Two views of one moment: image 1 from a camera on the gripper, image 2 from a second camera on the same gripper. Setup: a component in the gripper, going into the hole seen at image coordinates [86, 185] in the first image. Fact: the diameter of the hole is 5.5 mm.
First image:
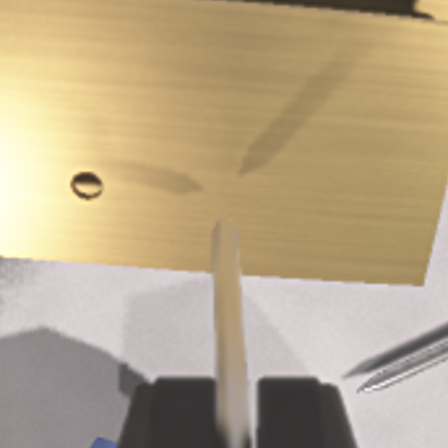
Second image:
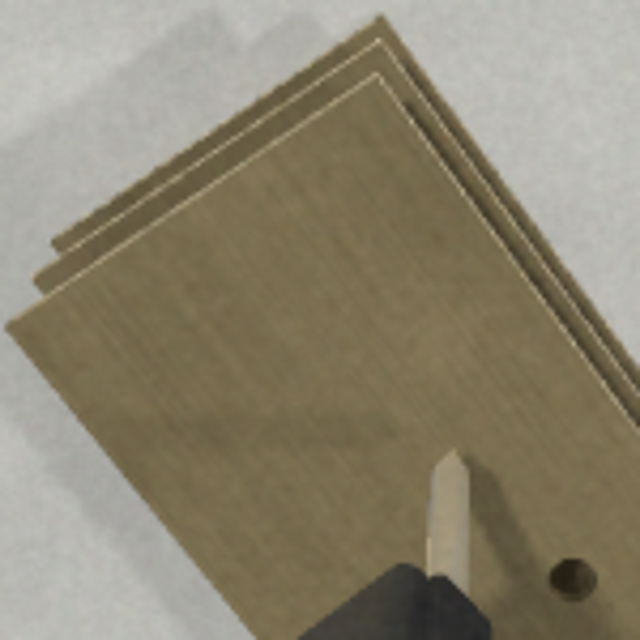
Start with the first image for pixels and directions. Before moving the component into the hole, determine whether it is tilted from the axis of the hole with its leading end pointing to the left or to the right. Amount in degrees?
2.0 deg left

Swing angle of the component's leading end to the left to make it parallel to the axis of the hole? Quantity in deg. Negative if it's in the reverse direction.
-2.0

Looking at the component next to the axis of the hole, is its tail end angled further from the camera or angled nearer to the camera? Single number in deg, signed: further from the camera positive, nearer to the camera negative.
-0.4

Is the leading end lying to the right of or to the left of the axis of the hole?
Right
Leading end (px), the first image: [223, 212]
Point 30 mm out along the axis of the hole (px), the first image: [56, 293]
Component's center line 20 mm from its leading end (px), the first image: [227, 287]
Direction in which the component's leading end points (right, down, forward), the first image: [-0.04, -0.46, 0.89]
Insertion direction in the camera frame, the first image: [0.00, -0.46, 0.89]
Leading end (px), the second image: [451, 453]
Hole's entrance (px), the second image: [572, 580]
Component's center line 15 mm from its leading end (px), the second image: [449, 518]
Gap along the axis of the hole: 6 mm
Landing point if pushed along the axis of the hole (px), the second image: [451, 427]
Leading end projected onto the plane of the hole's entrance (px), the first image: [224, 193]

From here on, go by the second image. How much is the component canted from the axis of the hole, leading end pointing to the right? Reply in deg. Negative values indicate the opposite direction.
1.2
